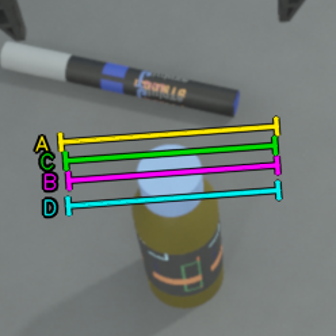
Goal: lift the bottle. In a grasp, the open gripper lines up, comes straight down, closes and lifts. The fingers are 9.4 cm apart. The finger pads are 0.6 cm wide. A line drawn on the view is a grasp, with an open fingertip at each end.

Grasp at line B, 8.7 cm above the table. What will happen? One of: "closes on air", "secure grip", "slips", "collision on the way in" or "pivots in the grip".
secure grip
